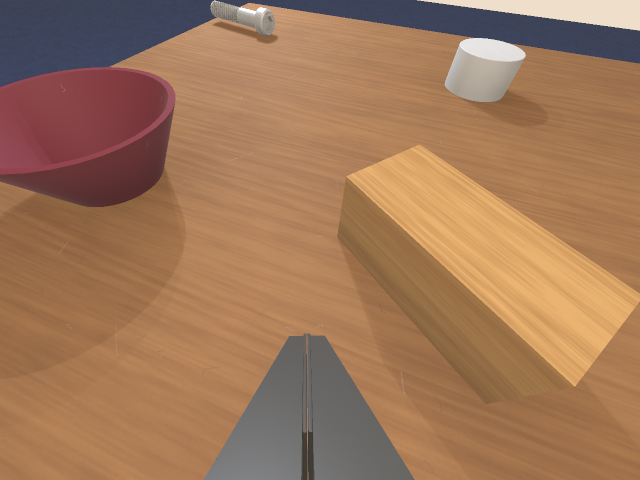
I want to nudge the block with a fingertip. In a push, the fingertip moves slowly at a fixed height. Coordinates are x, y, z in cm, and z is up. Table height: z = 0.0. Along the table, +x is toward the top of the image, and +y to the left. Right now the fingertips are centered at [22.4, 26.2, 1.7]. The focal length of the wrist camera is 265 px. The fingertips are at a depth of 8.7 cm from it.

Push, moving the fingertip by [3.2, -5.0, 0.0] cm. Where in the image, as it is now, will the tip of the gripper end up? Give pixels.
[433, 271]

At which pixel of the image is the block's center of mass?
[448, 258]

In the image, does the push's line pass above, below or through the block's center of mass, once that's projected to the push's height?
Through it

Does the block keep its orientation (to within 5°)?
Yes
